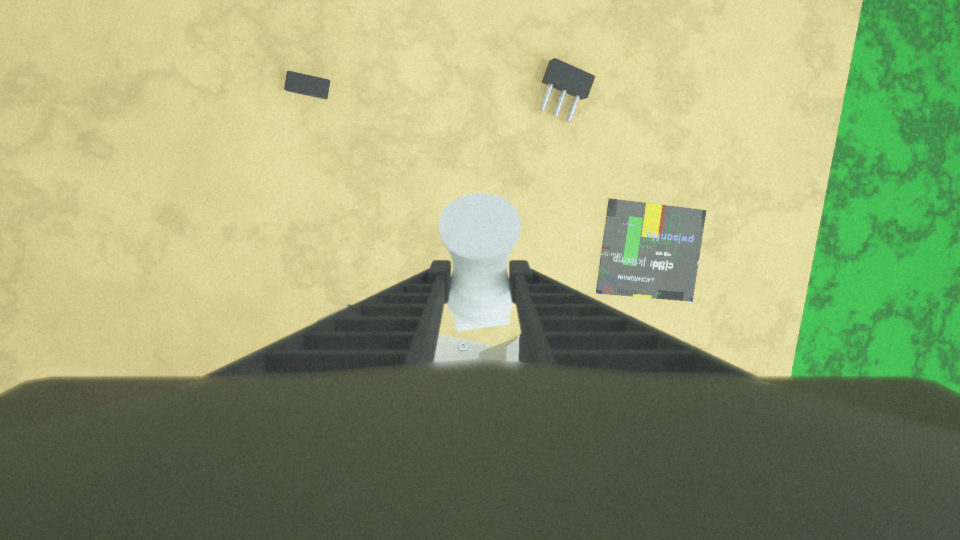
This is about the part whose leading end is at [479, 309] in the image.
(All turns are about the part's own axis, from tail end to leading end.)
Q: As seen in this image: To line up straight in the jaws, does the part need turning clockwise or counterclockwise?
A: clockwise

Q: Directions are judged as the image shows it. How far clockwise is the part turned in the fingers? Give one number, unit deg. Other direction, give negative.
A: -8

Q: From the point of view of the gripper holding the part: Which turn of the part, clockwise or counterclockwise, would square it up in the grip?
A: clockwise

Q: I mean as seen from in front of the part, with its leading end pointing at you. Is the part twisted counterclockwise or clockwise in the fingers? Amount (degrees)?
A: clockwise, 8 deg
